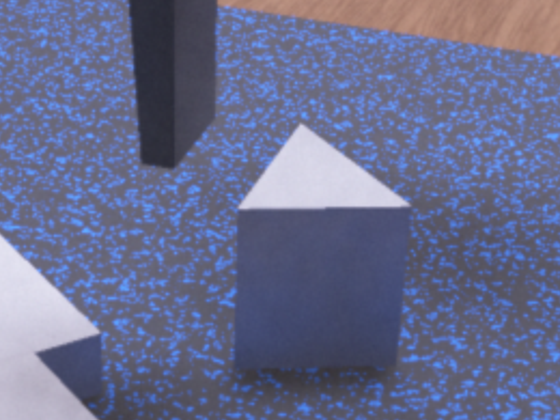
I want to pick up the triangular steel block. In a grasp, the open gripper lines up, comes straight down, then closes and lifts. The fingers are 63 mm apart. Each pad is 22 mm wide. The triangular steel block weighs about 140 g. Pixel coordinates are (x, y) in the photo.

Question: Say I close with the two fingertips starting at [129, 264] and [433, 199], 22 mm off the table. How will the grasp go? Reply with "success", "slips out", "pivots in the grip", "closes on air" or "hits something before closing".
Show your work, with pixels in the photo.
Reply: Way in: clear.
The fingers overlap it by 11 mm from their tips.
Width at the pads: 27 mm
Once gripped, the pads press on it head-on.
Weight: about 140 g
Center of mass: [311, 258], 2 mm horizontally from the middle of where it's gripped
The pads can hold that.
Answer: success
